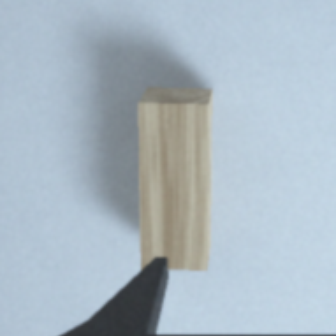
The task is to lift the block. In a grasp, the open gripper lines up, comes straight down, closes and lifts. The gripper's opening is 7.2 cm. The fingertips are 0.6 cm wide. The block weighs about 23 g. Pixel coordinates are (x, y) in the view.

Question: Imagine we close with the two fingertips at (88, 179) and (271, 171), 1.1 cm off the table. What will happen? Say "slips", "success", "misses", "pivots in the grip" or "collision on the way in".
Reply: success
